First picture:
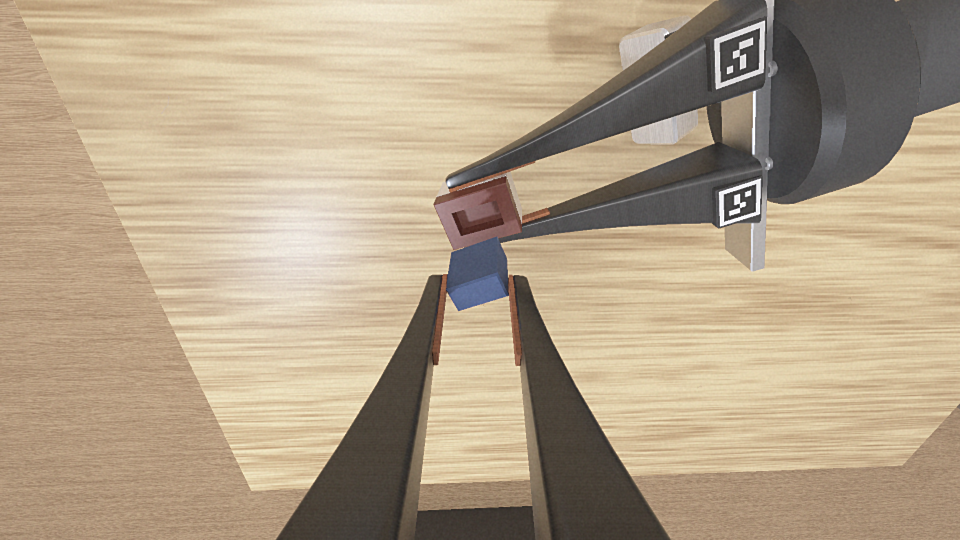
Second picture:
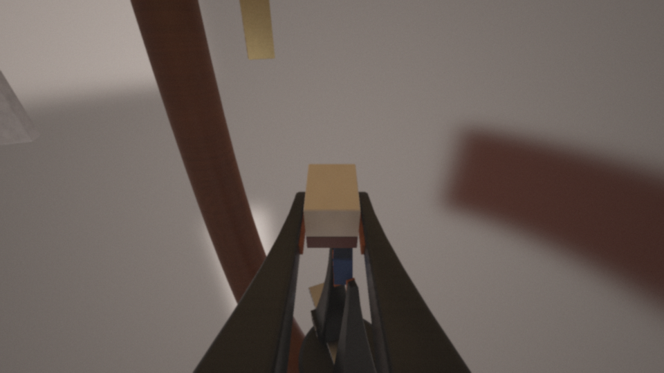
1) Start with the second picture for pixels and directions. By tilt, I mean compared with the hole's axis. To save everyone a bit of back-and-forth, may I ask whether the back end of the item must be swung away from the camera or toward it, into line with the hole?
Away

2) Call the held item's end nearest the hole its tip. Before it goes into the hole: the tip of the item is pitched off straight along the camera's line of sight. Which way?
Away from the lens

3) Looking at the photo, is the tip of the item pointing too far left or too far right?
It's pointing too far left.

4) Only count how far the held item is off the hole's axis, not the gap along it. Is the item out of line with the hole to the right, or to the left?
right
